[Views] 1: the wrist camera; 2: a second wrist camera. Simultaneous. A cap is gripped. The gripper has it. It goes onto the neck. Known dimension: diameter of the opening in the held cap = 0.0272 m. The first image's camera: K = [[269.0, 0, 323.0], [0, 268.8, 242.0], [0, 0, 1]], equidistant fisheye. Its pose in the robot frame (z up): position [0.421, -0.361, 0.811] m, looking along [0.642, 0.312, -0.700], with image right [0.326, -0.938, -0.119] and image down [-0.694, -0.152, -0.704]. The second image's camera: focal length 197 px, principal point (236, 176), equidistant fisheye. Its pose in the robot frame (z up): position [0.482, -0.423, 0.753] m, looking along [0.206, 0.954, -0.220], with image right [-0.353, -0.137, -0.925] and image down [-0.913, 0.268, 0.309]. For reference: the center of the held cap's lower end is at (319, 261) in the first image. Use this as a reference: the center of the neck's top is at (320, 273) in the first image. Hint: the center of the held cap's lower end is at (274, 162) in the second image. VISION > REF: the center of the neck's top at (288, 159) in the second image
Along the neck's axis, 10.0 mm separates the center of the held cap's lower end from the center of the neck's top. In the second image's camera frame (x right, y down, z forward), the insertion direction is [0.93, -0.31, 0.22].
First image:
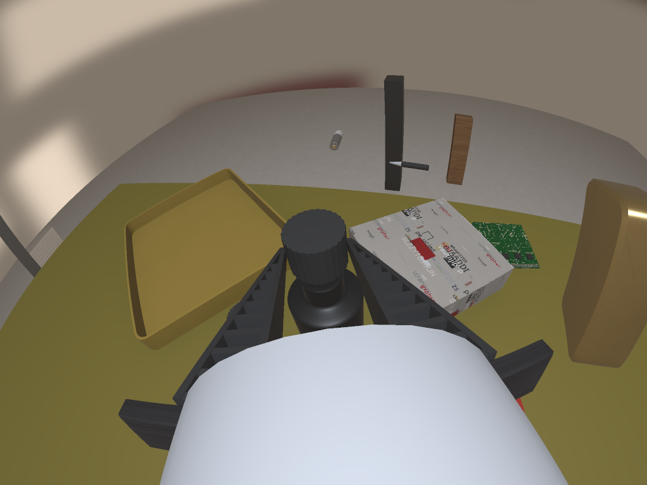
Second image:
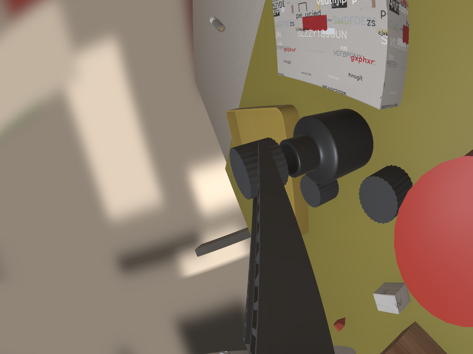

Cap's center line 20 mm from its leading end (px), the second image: (244, 172)
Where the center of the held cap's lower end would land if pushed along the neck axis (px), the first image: (321, 272)
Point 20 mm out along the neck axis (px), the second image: (260, 168)
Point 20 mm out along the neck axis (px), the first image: (315, 249)
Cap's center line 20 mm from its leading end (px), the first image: (313, 234)
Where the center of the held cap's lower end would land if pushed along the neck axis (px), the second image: (287, 157)

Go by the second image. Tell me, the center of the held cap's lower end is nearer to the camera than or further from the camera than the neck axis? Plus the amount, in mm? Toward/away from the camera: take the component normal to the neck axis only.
0 mm

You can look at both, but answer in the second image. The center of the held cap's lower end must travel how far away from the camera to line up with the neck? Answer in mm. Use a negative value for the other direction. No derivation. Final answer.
0

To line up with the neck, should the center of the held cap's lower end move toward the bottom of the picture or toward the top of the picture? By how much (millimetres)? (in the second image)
Down, 1 mm
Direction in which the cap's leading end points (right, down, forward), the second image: [0.92, -0.31, 0.23]
